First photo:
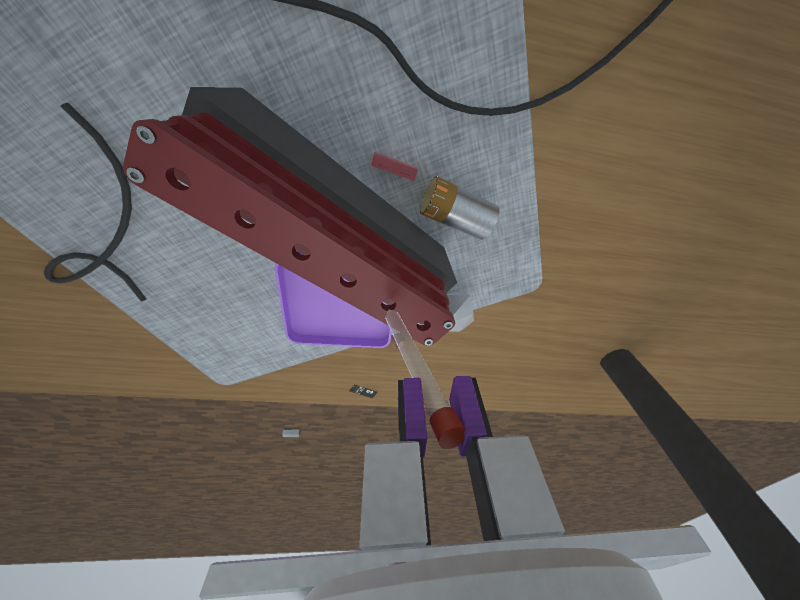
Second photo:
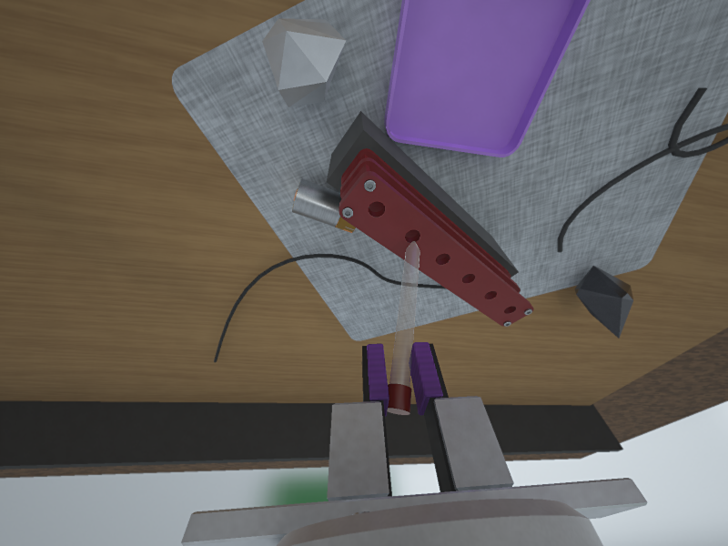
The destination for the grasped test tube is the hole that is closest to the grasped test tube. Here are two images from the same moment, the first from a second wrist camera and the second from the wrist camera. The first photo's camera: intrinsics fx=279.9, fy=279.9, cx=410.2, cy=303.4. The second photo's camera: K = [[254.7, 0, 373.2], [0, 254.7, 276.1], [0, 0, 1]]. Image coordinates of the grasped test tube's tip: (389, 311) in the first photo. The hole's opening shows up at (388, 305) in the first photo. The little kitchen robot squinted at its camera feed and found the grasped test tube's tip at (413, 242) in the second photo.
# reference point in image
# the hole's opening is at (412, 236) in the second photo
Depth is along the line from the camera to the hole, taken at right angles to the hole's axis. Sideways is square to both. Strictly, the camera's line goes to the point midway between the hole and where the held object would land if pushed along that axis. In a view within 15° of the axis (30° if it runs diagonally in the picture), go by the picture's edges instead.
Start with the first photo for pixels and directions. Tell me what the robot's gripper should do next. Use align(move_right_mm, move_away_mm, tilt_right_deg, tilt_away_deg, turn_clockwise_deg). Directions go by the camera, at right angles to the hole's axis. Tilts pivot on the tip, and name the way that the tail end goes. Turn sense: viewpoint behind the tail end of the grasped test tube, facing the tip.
align(-0.5, 0.0, -13, 11, 0)
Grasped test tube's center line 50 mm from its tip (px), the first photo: (413, 358)
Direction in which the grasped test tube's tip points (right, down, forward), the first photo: [-0.29, -0.43, 0.86]
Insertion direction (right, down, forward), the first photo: [-0.07, -0.60, 0.79]
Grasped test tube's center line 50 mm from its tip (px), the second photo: (406, 312)
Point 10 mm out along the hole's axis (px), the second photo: (415, 245)
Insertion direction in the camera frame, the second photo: [-0.06, -0.67, 0.74]
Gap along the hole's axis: 6.3 mm
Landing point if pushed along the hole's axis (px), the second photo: (411, 236)
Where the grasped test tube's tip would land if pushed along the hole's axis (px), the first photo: (389, 305)
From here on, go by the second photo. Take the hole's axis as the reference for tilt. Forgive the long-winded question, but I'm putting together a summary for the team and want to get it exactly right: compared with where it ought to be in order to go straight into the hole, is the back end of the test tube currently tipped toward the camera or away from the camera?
Away
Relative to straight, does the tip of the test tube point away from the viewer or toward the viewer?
toward
